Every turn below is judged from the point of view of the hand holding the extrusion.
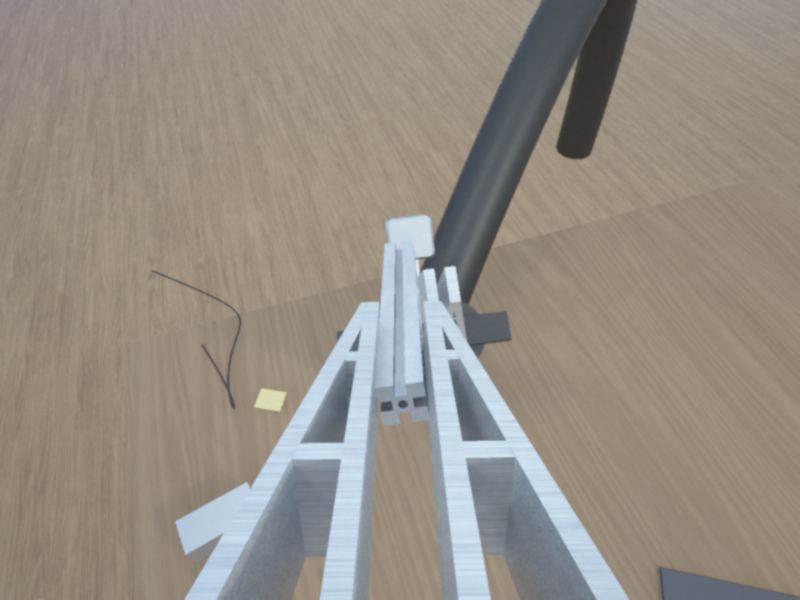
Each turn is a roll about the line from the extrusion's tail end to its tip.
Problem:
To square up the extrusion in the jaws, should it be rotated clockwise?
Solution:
Yes

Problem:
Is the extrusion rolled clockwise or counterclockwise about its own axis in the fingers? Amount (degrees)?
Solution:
9 degrees counterclockwise

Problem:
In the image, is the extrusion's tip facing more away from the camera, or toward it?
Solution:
Away
